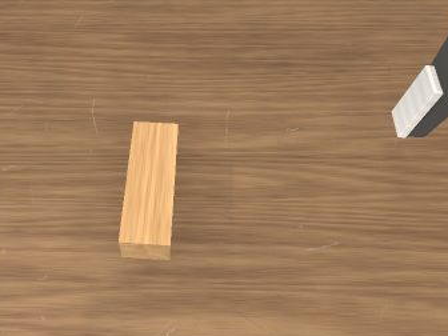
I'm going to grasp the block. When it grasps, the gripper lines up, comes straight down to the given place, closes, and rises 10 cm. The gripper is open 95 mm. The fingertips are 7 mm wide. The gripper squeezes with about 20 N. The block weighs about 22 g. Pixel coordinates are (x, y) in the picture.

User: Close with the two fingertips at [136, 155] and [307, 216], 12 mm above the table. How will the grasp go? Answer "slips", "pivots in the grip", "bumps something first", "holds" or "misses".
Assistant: bumps something first
